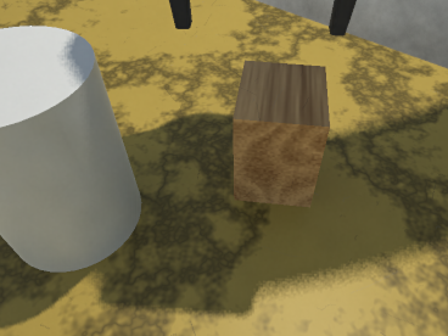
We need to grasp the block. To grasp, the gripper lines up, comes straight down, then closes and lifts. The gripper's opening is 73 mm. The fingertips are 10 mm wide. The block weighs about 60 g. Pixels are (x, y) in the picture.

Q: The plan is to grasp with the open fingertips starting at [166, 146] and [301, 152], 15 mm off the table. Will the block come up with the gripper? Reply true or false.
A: false
